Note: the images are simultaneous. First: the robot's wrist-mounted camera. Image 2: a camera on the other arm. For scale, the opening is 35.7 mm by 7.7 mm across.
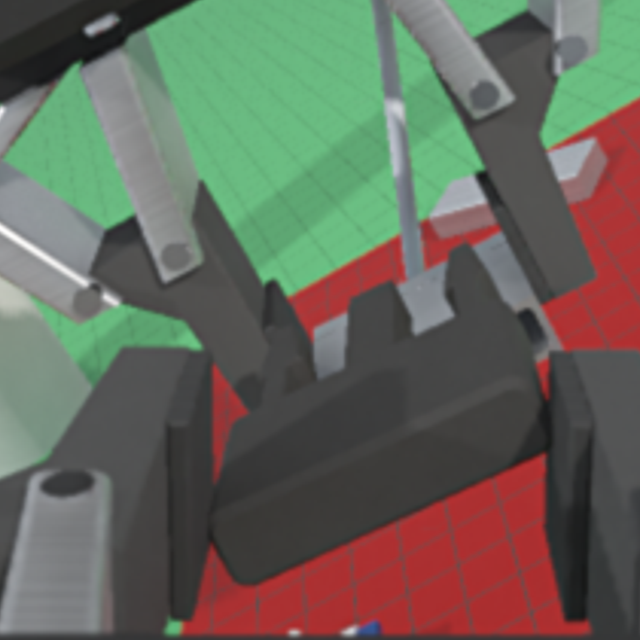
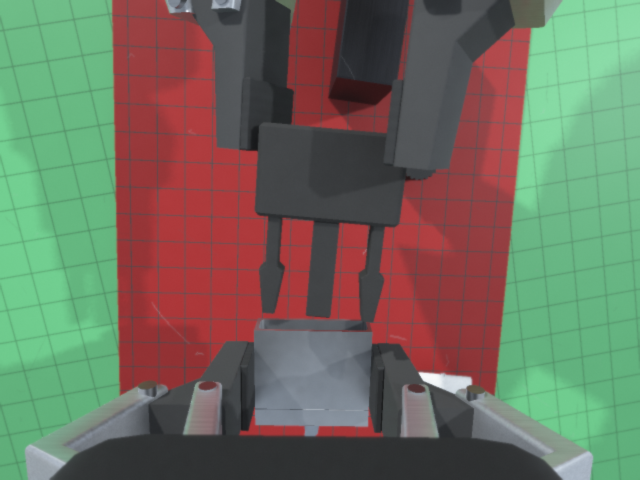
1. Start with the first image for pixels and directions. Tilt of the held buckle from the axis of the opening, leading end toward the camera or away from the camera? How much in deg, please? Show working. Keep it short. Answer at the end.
Leading end at (380, 306)
50 mm back along its center line: (379, 482)
If it were straight, that would be at (405, 465)
The difference has a component of 11.6 px away from the camera
At about 8.84 px/mm, that's 11.6 / 8.84 = 1.3 mm
Its tail end leans asin(1.3 / 50) = 1° that way, so its leading end points toward the camera
Answer: 1 degree toward
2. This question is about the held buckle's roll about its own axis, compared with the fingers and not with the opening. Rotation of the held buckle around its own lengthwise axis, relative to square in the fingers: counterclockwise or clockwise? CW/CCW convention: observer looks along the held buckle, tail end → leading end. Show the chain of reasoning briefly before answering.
Across its leading end, its midline runs from (283, 352) to (478, 260)
Square in the fingers, that would run from (272, 306) to (489, 307)
So it's rolled about 27° counterclockwise
Answer: counterclockwise
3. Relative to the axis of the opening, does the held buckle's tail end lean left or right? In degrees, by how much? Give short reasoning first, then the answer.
Leading end at (380, 306)
50 mm back along its center line: (379, 482)
If it were straight, that would be at (405, 465)
The difference has a component of 29.4 px left
At about 9.39 px/mm, that's 29.4 / 9.39 = 3.1 mm
Its tail end leans asin(3.1 / 50) = 4° that way, so its leading end points right
Answer: 4 degrees left
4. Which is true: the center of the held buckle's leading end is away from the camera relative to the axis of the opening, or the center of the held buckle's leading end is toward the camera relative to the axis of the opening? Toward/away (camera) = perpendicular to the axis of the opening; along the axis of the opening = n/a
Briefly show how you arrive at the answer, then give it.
The first image: leading end at (380, 306), opening at (439, 379)
The second image: leading end at (318, 313), opening at (313, 324)
Let g be the gap along the axis, d the offset away from the first image's camera, and s the offset to the right in the first image
s ≈ -6.4 mm
In the first image it looks -11.8 mm out along the axis: 0.39 g + 0.92 d + 0.04 s = -11.8
In the second image it looks 3.3 mm out along the axis: 0.91 g + 0.39 d + 0.11 s = 3.3
Solving: g = 11.9 mm, d = -17.6 mm
Answer: toward
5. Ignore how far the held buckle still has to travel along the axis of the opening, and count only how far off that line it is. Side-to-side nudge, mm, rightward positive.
6.4 mm
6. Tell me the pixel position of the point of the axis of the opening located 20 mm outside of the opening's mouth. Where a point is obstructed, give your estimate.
(453, 435)
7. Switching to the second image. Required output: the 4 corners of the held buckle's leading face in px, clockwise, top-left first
(265, 304), (371, 313), (373, 322), (261, 312)
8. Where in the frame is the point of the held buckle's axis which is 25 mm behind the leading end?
(325, 227)
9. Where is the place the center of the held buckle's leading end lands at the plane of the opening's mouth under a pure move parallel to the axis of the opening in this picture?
(317, 351)
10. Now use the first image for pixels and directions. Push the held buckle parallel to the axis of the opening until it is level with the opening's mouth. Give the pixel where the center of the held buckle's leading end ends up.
(376, 280)
